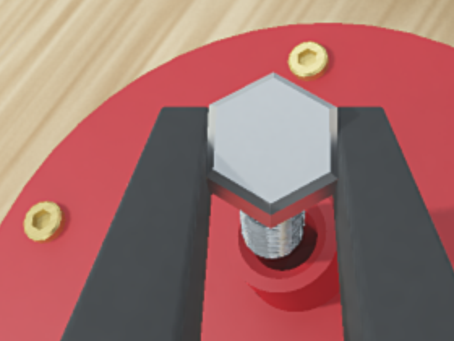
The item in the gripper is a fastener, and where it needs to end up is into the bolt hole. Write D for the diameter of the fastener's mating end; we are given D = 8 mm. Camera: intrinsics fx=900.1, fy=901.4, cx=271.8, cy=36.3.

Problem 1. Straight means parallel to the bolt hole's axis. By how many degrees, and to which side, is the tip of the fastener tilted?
14° to the left
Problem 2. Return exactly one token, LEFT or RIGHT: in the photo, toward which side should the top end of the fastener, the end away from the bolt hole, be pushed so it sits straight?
LEFT
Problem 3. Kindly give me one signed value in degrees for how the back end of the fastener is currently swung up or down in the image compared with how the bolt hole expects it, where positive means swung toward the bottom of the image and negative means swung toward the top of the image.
+5°
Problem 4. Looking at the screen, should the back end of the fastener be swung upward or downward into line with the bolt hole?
upward
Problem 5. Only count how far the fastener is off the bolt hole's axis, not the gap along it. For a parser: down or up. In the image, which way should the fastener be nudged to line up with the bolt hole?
up
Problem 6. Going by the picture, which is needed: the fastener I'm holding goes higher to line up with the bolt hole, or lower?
higher
